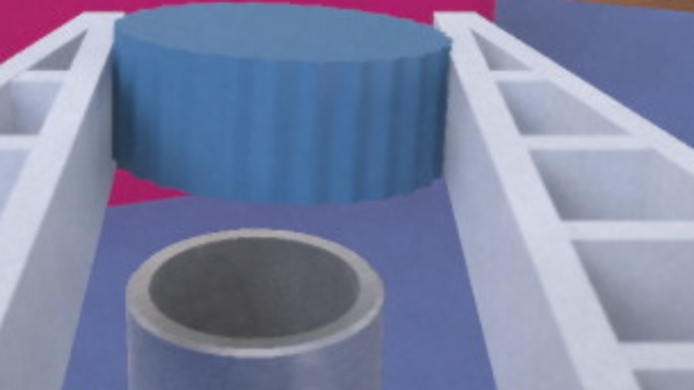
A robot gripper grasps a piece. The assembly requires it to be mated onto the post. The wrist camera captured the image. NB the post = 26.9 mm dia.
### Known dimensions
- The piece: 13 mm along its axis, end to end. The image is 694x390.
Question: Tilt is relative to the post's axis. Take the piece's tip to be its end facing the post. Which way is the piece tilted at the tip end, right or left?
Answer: Left
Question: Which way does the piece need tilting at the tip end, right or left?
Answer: Right
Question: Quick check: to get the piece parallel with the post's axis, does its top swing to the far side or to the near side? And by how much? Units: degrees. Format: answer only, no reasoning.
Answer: near side, 9.3 degrees
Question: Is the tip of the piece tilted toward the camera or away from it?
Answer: toward
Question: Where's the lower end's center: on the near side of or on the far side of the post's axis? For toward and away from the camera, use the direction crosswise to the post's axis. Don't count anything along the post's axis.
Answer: far side
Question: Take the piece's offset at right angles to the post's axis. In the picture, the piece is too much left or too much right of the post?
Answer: Too much right
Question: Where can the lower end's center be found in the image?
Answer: (276, 158)
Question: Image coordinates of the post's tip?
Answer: (254, 284)
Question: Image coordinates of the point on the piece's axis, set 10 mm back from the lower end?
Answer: (281, 62)
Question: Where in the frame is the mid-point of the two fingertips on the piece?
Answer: (279, 65)
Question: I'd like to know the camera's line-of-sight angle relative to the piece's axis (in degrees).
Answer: 75.5 degrees
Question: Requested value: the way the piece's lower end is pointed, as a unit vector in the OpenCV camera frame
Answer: [-0.05, 0.98, 0.21]
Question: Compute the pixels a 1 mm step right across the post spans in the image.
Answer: 9.6
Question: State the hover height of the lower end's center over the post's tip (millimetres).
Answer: 13.5 mm
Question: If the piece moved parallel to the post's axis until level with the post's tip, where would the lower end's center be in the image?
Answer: (276, 275)
